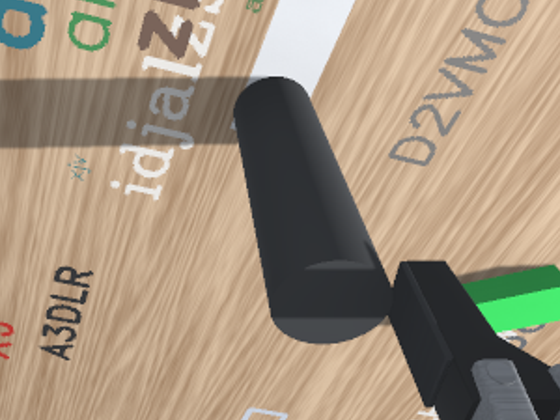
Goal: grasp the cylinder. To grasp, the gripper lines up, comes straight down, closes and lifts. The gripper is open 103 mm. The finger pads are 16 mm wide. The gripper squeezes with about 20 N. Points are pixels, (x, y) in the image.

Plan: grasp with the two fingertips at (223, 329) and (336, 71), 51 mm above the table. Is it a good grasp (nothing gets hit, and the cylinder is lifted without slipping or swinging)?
Yes
